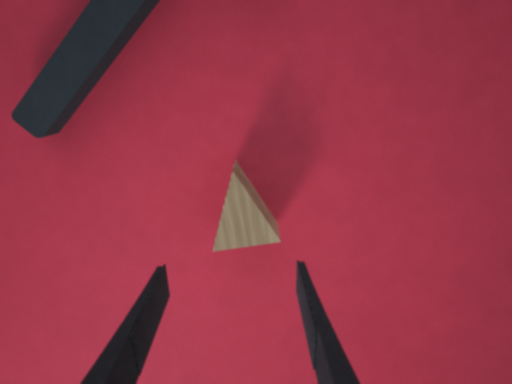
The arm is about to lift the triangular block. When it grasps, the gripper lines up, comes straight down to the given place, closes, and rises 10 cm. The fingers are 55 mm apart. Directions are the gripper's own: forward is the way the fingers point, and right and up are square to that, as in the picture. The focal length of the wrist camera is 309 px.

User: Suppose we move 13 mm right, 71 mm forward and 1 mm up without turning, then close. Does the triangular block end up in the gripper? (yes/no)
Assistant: yes

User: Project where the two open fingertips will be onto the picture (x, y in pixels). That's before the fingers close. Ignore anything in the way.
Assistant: (216, 211) and (301, 209)

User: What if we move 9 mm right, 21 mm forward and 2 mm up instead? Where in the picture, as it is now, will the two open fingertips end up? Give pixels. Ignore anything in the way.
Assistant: (197, 250) and (309, 246)

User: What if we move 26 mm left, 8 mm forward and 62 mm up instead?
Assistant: (87, 132) and (230, 128)

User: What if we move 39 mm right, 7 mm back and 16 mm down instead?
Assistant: (261, 320) and (389, 315)
